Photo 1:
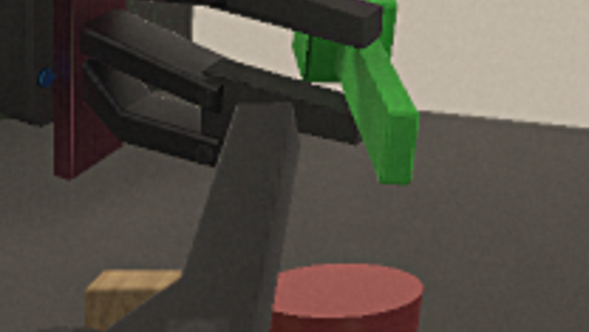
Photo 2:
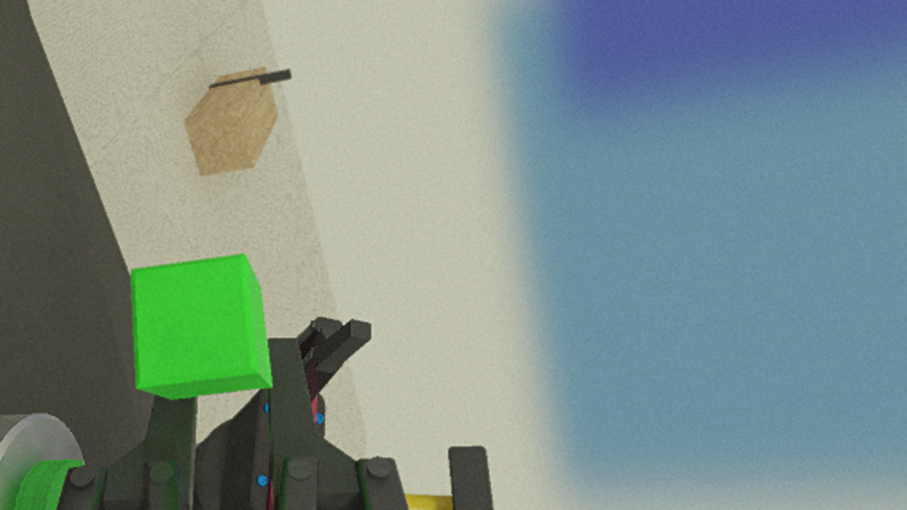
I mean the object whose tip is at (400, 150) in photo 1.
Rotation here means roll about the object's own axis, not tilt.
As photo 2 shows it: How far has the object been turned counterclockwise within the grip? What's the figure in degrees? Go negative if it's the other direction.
4
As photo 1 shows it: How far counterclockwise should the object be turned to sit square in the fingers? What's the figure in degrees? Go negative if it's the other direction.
4
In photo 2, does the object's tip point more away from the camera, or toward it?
away
